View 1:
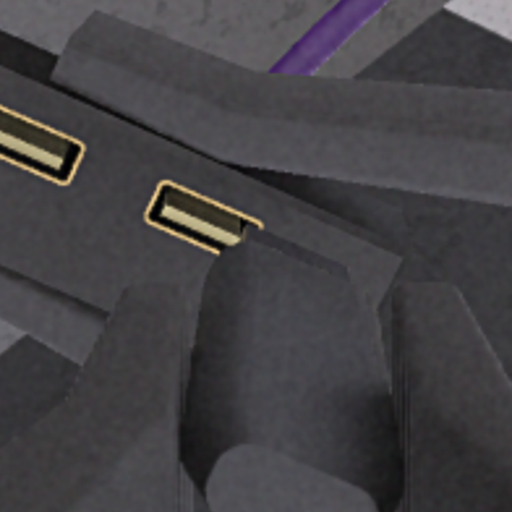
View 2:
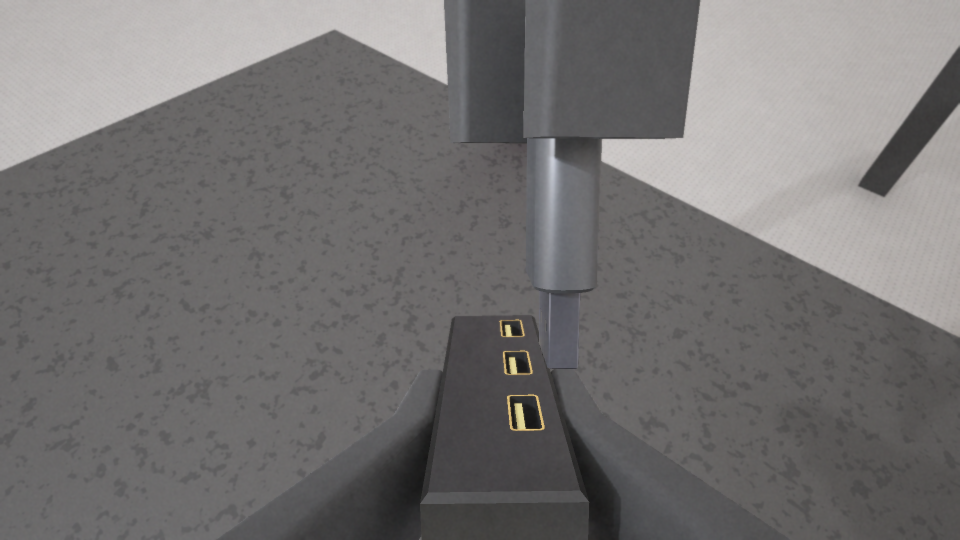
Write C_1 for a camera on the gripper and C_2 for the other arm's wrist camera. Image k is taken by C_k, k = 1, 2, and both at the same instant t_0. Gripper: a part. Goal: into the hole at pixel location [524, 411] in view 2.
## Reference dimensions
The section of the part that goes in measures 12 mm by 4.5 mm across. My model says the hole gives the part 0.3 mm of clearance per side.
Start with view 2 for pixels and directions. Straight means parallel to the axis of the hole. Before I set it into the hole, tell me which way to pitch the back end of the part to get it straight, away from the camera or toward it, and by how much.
Toward the camera by 2°

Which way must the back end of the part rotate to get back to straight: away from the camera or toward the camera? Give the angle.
Toward the camera, 2°

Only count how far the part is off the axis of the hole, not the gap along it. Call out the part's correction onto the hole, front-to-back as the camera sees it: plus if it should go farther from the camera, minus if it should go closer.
+8.2 mm

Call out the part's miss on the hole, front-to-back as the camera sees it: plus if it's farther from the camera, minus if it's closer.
-8.2 mm

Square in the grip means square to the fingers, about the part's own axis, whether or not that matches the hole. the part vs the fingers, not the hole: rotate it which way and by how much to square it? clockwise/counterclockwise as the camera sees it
counterclockwise, 25°

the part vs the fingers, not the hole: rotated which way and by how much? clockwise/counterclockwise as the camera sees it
clockwise, 25°

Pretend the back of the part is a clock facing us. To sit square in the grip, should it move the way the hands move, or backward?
It should move backward, 25°.

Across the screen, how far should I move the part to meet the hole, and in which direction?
5.3 mm to the left

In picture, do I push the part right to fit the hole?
No
